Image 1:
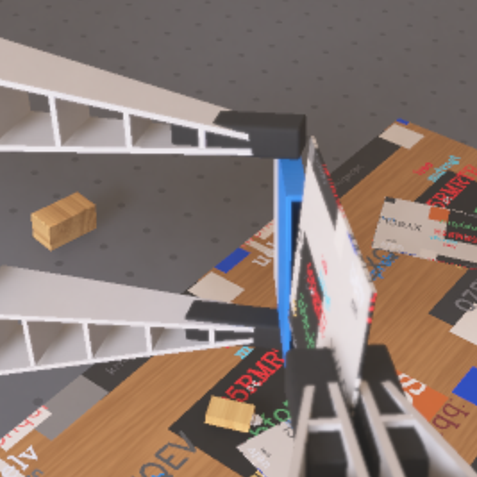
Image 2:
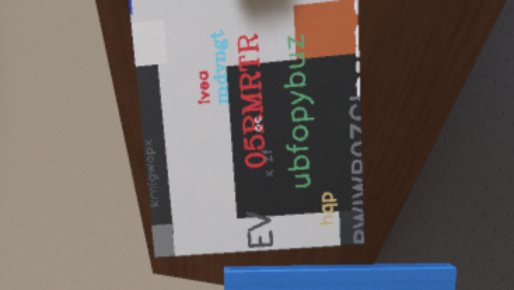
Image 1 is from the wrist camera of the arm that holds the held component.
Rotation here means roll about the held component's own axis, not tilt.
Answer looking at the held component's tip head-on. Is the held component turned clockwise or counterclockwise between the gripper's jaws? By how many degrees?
counterclockwise, 6°
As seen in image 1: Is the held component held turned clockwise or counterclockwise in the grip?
clockwise
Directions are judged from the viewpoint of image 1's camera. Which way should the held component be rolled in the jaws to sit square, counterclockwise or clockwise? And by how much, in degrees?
counterclockwise, 6°
